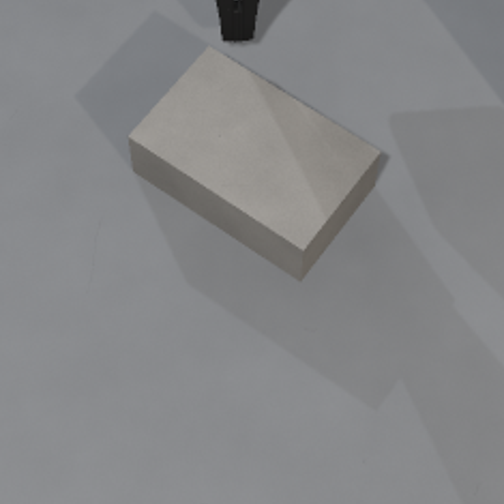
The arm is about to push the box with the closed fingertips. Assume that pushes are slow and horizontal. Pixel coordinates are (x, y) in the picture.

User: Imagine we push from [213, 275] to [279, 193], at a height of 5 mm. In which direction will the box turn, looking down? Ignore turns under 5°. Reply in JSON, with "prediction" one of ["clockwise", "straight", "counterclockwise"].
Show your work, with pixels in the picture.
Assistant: In the picture, it goes mostly up.
The center of mass is at [253, 161]. Projected to the push's height, it's at [253, 172].
The push's line passes right of the center of mass.
Pushing up, right of the center of mass, turns it counterclockwise.
Answer: {"prediction": "counterclockwise"}
